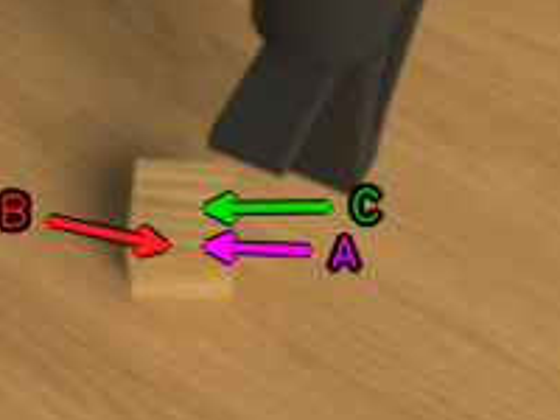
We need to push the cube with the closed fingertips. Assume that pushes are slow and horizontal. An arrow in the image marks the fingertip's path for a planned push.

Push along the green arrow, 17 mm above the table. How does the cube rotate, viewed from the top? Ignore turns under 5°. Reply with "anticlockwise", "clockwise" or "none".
anticlockwise
